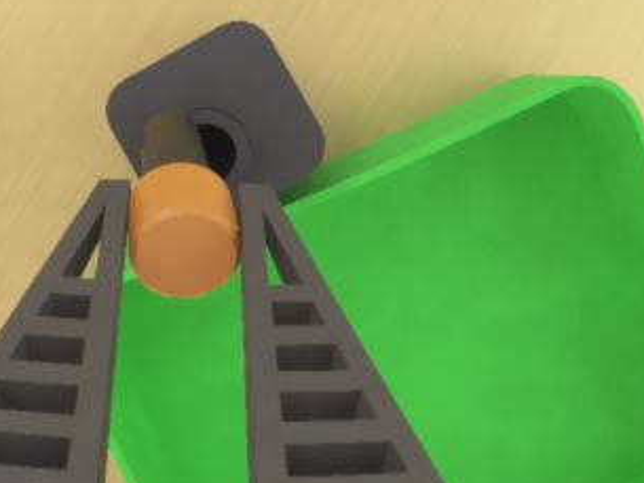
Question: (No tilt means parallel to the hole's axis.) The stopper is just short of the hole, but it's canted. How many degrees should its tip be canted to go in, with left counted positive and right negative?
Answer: -7°
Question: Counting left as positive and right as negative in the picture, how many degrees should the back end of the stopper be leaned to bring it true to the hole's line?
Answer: 7°
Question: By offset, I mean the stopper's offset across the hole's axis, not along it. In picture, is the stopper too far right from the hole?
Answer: No
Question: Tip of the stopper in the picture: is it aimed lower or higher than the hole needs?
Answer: higher
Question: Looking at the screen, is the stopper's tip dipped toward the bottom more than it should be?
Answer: No
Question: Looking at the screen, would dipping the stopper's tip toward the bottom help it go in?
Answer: Yes
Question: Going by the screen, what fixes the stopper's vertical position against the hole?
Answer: Bring it lower
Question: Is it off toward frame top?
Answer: Yes
